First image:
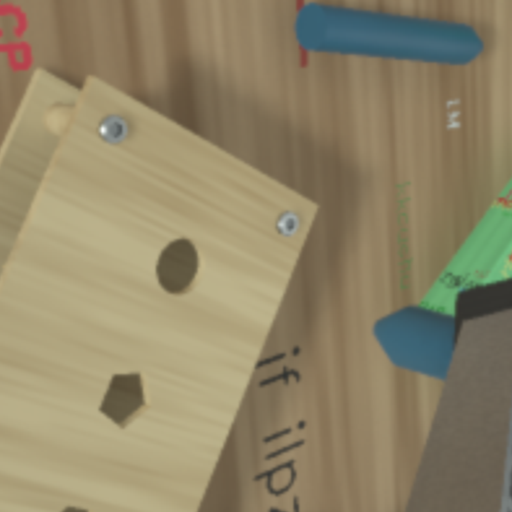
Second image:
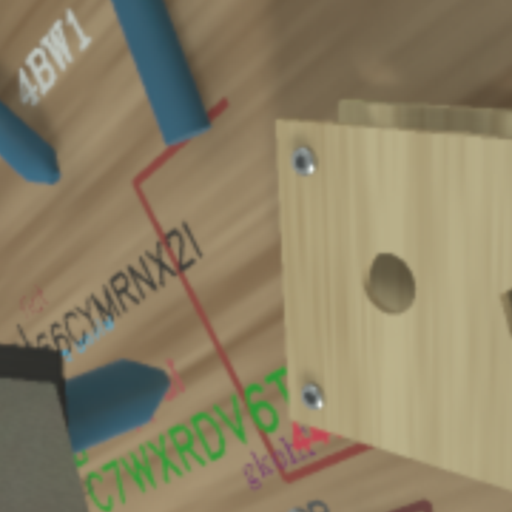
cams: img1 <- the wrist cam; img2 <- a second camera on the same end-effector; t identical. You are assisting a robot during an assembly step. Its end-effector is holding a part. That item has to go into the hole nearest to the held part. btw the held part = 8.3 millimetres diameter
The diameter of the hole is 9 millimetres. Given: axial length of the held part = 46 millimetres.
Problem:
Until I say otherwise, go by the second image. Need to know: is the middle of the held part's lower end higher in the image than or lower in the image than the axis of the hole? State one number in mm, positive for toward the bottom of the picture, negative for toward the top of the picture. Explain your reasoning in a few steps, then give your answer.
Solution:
Tip at x=162, y=379, hole at x=388, y=283
Gap along the axis ≈ 43.8 mm
Pushed straight in, it lands at x=391, y=282
Its miss has a component of 0.1 px toward the top of the picture
Scale that way ≈ 7.21 px/mm
Offset = 0.1 / 7.21 = 0.0 mm
So: 0.0
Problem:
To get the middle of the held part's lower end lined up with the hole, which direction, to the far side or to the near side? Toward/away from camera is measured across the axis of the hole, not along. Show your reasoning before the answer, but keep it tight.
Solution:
The second image: tip at x=162, y=379, hole at x=388, y=283
The first image: tip at x=380, y=328, hole at x=181, y=266
Let g be the gap along the axis, d the offset away from the second image's camera, and s the offset downward in the second image
s ≈ 0.0 mm
In the second image it looks 28.4 mm out along the axis: 0.66 g + 0.75 d = 28.4
In the first image it looks 26.8 mm out along the axis: 0.61 g - 0.29 d - 0.74 s = 26.8
Solving: g = 43.7 mm, d = -0.6 mm
So: far side
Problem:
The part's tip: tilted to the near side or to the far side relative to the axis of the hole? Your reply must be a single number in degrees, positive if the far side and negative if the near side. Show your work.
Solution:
If it were straight, the part would be seen about 52° from end-on
It's seen about 52° from end-on
Its back end leans 52 - 52 = 0°
So: 0
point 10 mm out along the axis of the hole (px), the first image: x=221, y=278
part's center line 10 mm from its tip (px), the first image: x=436, y=344
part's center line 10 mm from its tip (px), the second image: x=99, y=405
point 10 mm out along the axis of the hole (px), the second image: x=341, y=303
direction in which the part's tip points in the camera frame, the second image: [0.80, -0.29, 0.52]
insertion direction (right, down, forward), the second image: [0.79, -0.31, 0.53]
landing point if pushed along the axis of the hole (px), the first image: x=181, y=270
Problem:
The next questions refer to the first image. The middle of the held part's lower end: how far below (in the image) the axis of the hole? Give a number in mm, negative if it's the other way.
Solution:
+0.6
